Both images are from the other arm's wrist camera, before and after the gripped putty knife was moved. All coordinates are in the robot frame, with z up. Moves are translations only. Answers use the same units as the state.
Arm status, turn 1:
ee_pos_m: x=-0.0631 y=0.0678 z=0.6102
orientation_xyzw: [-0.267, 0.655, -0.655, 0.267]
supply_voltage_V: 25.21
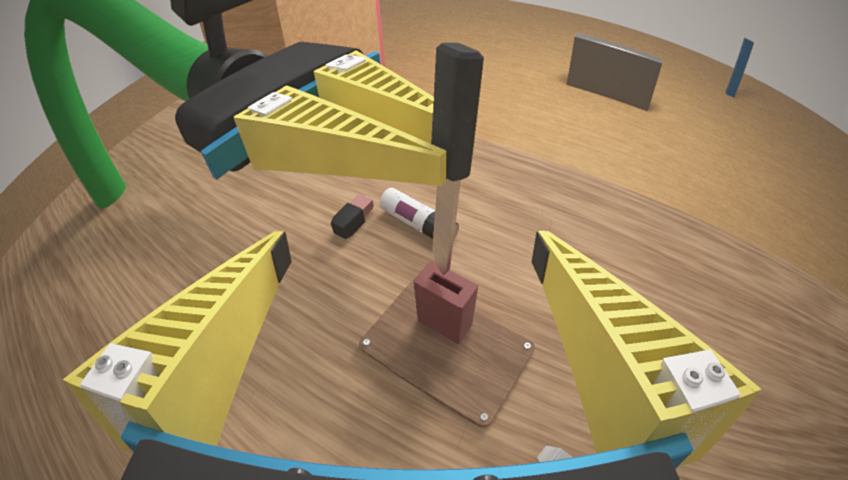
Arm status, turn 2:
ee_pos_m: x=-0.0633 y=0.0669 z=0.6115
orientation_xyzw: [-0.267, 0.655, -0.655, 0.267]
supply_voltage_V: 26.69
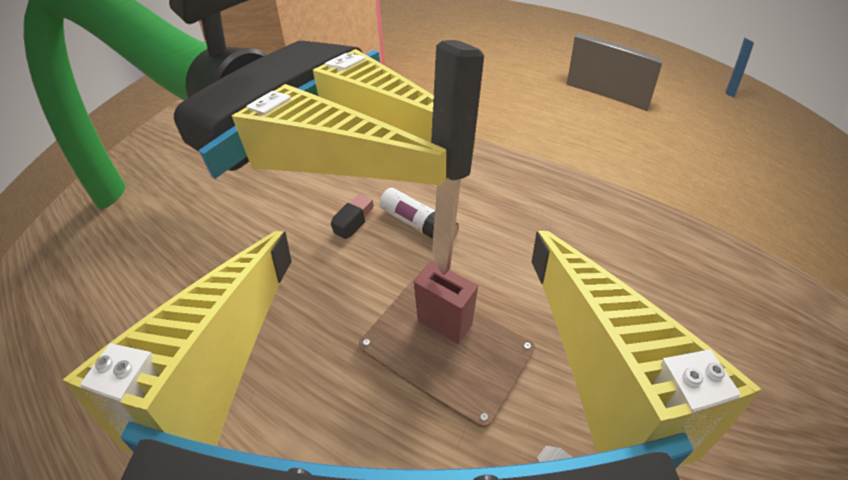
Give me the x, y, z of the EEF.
x=-0.0633 y=0.0669 z=0.6115

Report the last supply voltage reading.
26.69 V
